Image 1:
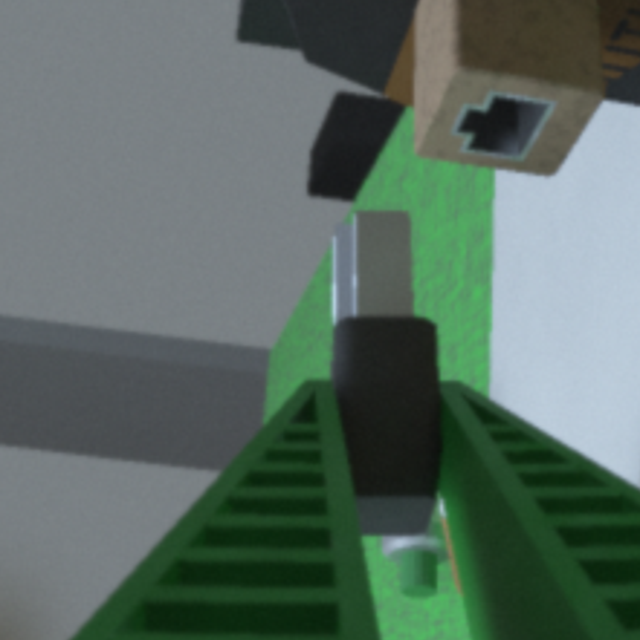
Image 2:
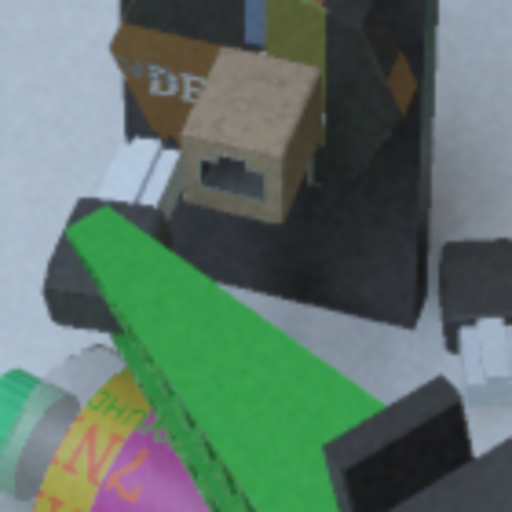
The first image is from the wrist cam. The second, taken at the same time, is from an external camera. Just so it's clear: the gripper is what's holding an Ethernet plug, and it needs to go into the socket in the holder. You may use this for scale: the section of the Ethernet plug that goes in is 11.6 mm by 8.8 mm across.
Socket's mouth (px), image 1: (507, 127)
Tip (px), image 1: (379, 233)
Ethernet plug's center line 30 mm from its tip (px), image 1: (384, 466)
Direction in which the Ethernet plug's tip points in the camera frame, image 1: [0.00, -0.89, 0.45]
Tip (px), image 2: (154, 159)
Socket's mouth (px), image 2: (231, 179)
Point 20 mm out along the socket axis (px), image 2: (196, 257)
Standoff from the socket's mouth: 11.2 mm
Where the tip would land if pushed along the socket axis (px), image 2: (174, 116)
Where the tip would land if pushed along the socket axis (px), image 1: (381, 157)
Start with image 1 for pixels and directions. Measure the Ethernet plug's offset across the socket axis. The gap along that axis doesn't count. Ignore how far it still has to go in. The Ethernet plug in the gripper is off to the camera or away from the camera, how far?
Away from the camera, 6.8 mm.
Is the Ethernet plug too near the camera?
No
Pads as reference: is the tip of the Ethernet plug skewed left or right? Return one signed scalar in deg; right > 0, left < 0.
0
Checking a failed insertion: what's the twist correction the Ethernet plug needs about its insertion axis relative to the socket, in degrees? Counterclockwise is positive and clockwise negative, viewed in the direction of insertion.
-9°
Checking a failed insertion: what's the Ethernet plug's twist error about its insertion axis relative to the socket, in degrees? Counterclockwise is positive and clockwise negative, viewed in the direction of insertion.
9°
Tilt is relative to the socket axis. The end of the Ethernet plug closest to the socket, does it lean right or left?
It leans left.
